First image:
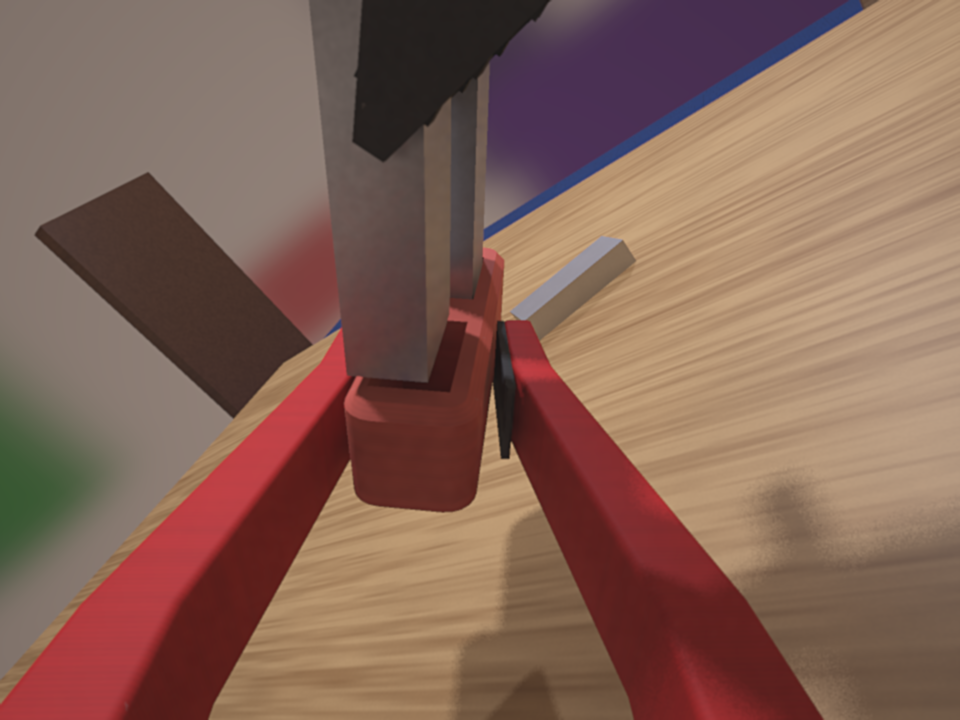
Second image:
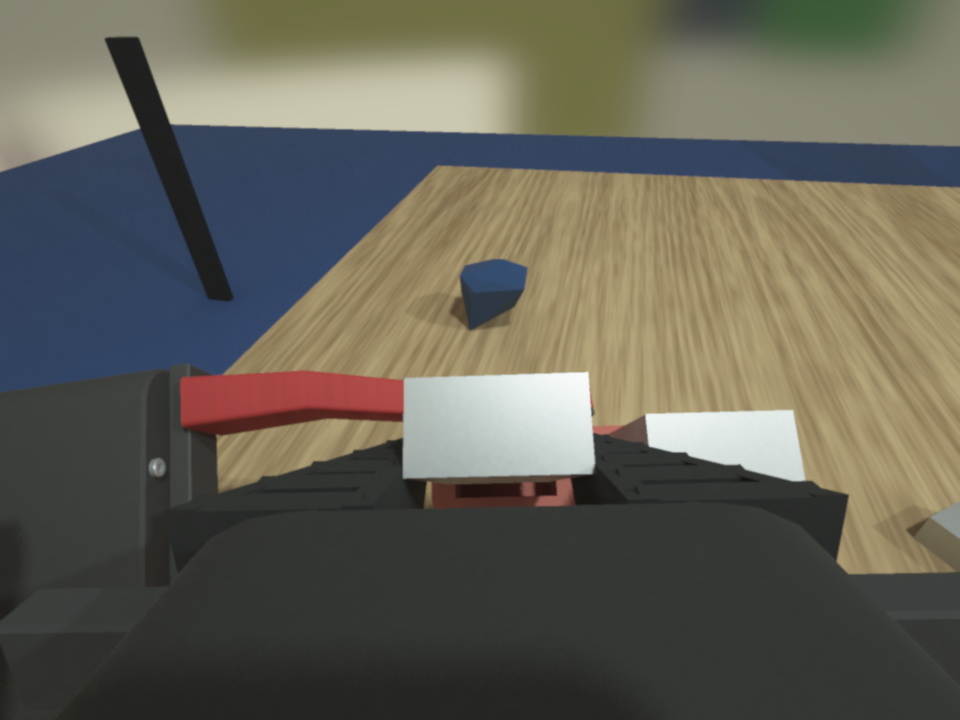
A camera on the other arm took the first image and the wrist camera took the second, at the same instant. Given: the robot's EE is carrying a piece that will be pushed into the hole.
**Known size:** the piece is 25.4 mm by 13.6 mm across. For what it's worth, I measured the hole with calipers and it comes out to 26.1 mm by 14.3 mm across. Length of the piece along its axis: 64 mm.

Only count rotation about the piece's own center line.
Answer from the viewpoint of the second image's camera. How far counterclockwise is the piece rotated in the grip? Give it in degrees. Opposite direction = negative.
0.0
